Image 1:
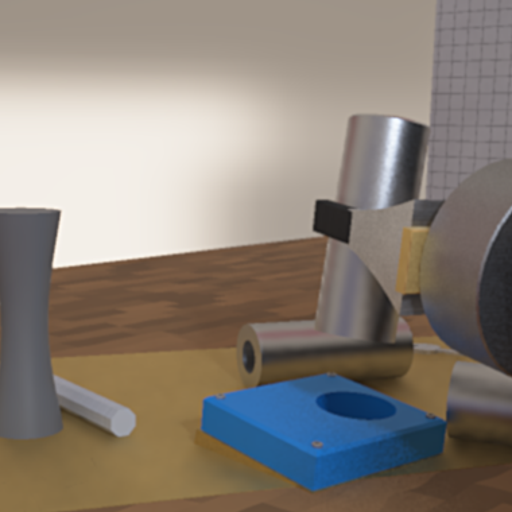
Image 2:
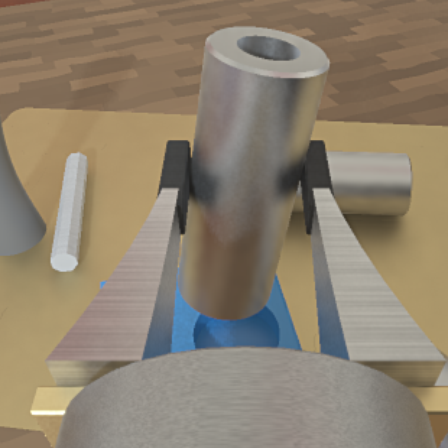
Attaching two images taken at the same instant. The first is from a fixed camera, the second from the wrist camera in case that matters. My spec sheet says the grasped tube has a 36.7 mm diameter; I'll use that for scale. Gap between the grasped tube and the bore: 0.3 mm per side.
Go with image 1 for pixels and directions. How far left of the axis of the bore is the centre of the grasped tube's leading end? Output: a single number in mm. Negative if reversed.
+4.5
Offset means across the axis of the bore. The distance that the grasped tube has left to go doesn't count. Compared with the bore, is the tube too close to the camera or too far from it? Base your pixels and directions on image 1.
Too close
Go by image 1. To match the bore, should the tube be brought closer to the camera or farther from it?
Farther
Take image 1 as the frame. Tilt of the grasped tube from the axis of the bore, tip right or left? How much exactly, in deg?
Left, 3°
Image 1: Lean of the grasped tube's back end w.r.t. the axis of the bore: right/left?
Right
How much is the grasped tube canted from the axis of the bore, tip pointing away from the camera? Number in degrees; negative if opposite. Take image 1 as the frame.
-12
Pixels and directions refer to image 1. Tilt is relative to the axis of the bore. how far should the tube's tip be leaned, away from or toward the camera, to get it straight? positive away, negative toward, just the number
+12°
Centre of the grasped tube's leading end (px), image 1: (354, 335)
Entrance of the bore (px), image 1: (355, 405)
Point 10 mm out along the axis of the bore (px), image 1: (358, 384)
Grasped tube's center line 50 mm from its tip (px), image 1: (372, 225)
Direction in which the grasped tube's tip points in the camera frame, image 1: [-0.15, 0.99, 0.07]
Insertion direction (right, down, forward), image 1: [-0.08, 0.96, 0.26]
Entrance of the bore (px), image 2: (236, 332)
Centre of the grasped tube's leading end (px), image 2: (224, 283)
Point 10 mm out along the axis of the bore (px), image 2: (236, 319)
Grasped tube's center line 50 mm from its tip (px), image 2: (244, 178)
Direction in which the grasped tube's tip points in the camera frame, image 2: [-0.15, 0.82, 0.55]
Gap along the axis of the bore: 33.0 mm
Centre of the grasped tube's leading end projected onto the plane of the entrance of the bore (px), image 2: (226, 329)
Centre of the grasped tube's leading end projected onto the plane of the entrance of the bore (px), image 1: (346, 404)
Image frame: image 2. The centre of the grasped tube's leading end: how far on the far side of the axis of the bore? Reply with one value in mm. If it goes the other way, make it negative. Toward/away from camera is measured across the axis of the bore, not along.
+1.9
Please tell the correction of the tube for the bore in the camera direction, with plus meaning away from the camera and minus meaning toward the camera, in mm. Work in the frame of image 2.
-1.9 mm
